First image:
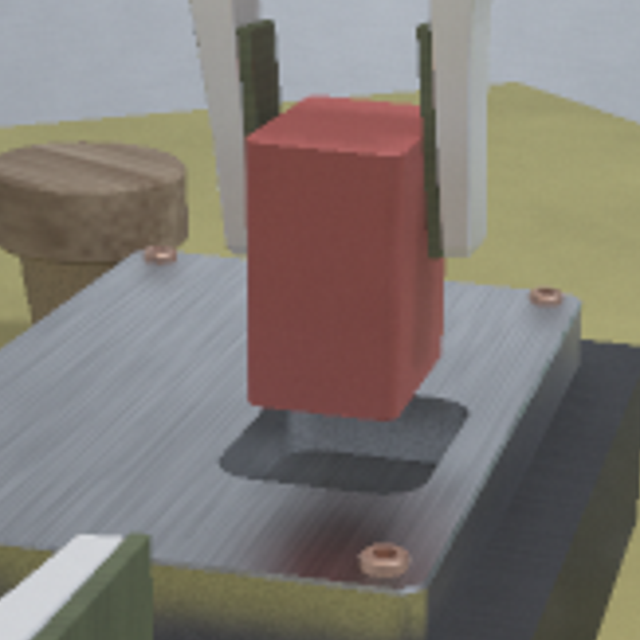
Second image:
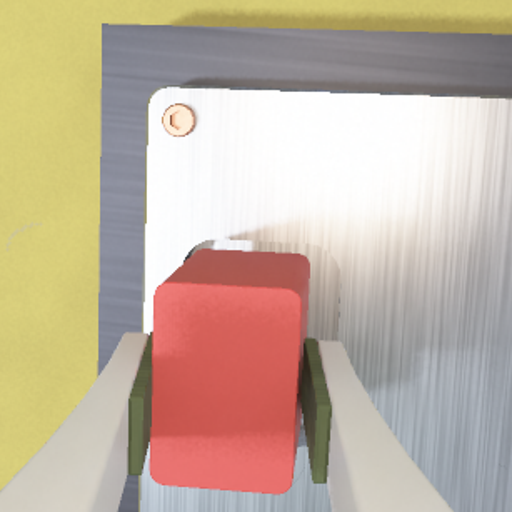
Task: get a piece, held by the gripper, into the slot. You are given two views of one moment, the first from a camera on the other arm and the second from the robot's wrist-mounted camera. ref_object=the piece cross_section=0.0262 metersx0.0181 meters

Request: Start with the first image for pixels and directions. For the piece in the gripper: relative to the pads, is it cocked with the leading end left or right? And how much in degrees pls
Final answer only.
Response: Left, 6°

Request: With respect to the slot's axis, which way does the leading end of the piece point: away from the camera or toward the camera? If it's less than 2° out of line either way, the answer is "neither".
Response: neither

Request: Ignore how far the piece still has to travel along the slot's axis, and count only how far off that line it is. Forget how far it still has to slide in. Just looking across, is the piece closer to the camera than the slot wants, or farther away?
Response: closer
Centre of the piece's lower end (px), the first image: [348, 377]
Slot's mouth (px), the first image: [348, 435]
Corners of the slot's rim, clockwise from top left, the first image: [289, 380], [477, 402], [417, 499], [204, 473]
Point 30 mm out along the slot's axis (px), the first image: [352, 205]
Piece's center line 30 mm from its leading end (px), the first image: [352, 136]
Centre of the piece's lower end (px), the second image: [247, 335]
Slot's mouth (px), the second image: [257, 344]
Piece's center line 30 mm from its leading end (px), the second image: [225, 386]
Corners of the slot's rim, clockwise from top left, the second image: [182, 237], [343, 245], [331, 449], [176, 437]
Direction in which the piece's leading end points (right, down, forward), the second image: [0.12, -0.18, 0.98]
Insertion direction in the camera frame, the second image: [0.12, -0.19, 0.98]
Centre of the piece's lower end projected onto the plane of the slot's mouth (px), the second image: [253, 322]
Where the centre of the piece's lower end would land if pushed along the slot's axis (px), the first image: [347, 446]
